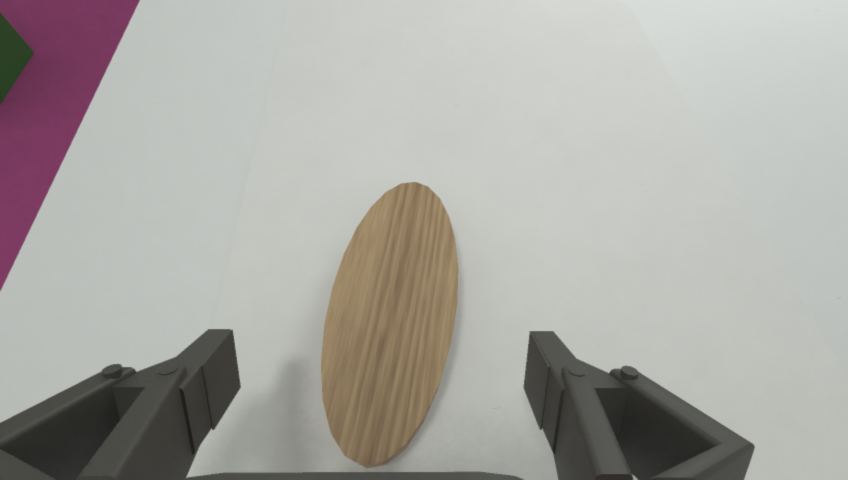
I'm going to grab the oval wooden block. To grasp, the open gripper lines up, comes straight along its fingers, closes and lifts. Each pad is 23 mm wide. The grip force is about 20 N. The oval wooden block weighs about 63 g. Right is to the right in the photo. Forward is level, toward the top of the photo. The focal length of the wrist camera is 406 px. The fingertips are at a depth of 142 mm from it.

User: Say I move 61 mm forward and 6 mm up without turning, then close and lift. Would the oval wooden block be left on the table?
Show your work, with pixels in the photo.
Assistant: Open fingertips: (267, 208) and (509, 211)
Their height above the table: 50 mm
Way in: clear.
Between the pads: nothing. They close 31 mm to the side of it.
Answer: Yes

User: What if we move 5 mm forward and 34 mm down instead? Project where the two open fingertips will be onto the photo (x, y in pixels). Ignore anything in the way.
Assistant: (268, 370) and (505, 371)

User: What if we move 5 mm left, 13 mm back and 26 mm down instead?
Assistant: (240, 412) and (502, 412)

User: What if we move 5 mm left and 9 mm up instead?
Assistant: (213, 351) and (519, 352)

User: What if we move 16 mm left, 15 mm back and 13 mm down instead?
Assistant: (196, 411) and (479, 411)

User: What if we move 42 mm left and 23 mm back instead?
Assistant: (85, 431) and (407, 431)

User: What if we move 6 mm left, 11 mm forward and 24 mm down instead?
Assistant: (249, 349) and (493, 350)
